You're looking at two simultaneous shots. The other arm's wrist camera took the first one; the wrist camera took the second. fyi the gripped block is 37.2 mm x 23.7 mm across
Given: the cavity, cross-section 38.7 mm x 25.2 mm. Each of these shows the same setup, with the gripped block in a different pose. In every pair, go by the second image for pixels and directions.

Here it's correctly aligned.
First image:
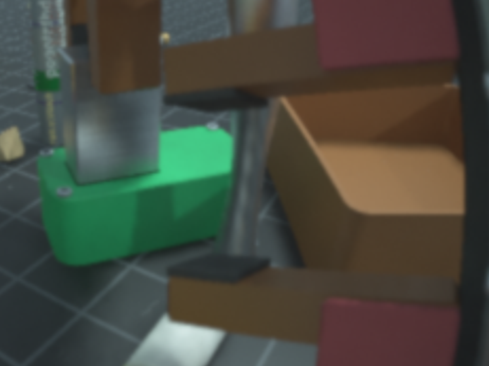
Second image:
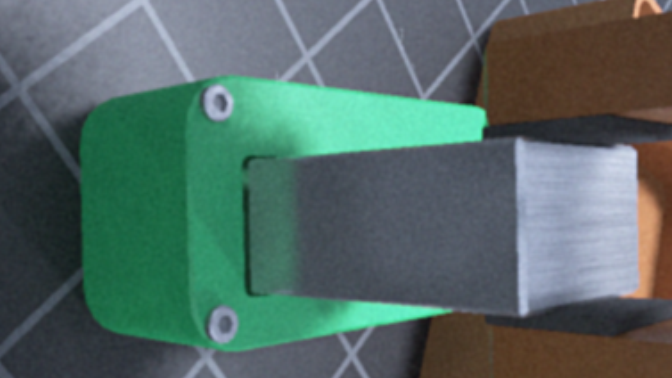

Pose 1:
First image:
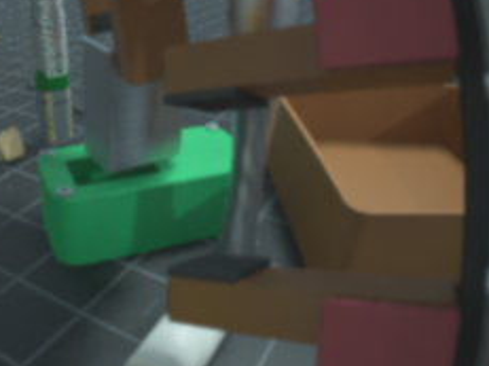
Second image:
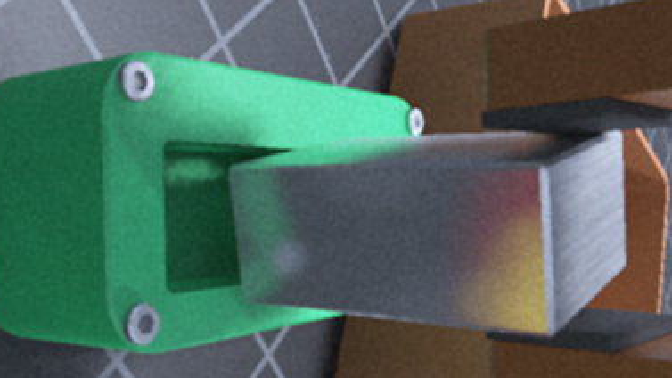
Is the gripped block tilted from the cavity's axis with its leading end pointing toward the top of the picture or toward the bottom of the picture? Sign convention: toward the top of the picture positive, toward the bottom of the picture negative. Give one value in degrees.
2

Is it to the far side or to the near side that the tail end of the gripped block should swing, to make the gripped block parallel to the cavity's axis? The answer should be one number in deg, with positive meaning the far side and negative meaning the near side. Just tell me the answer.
-1

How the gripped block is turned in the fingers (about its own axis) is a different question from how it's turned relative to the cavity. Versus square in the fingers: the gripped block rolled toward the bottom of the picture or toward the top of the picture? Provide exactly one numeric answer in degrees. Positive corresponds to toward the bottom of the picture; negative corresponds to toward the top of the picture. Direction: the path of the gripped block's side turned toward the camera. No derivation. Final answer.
11

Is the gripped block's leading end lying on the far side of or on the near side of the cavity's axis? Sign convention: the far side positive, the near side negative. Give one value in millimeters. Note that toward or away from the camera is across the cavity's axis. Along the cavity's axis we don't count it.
9.8

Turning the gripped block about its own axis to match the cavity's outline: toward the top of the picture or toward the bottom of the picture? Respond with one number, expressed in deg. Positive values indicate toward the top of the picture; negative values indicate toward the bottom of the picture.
11

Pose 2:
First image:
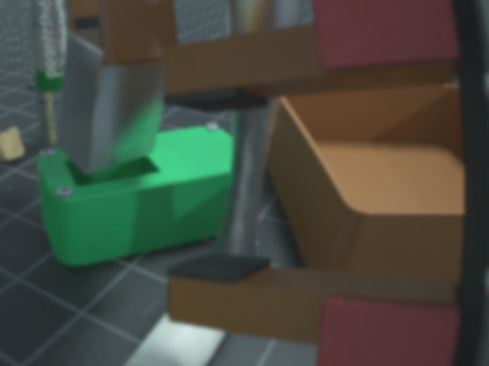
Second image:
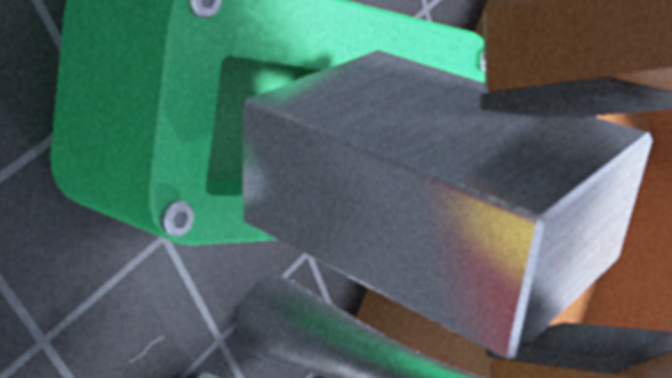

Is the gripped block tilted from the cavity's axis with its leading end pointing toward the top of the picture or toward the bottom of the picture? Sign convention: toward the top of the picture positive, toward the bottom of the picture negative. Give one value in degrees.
8

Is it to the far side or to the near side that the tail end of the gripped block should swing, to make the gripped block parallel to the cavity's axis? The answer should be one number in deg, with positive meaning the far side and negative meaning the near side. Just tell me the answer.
-7

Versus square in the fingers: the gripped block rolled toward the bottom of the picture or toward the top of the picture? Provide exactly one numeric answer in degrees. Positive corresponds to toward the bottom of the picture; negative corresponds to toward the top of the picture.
22

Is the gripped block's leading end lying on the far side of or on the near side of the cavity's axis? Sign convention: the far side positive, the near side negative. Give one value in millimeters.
-2.4

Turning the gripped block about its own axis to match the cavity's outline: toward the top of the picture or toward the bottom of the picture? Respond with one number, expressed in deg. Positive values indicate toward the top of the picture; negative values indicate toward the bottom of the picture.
19
